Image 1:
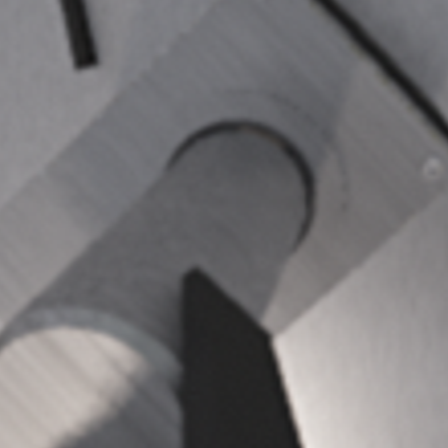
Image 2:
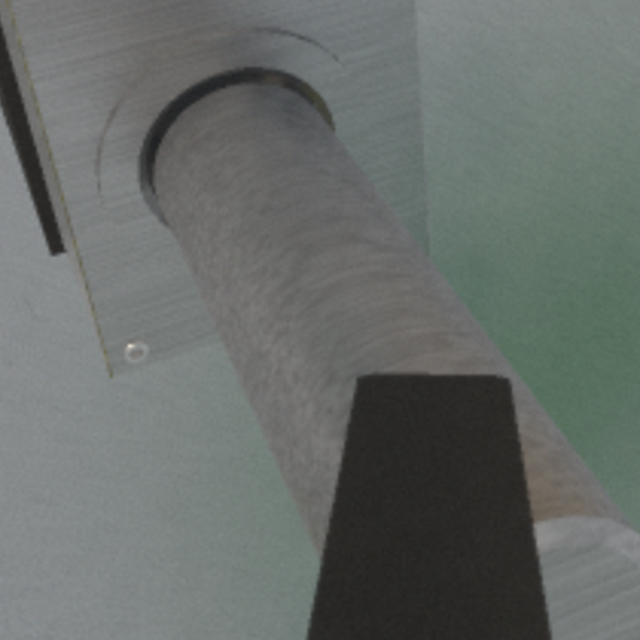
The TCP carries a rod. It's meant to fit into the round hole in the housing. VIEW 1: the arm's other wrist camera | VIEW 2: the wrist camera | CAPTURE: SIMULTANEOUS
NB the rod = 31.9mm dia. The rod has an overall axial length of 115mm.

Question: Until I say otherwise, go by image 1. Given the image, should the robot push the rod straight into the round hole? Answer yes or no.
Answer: No. Tilt the rod's rear end 3 degrees right and 5 degrees toward the top of the picture, pivoting on its leading end. Then push it straight in.
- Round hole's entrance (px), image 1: (238, 197)
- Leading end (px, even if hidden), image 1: (237, 198)
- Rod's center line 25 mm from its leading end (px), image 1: (216, 230)
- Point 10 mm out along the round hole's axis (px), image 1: (232, 205)
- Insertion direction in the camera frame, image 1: [0.19, -0.07, 0.98]
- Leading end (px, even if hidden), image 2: (242, 162)
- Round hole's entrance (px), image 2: (240, 157)
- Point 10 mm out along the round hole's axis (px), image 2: (257, 187)
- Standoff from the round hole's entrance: 1.5 mm
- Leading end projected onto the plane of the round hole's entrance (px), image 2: (240, 157)
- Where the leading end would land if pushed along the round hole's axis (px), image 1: (237, 197)
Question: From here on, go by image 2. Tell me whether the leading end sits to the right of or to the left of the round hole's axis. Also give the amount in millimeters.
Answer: 0.0 mm
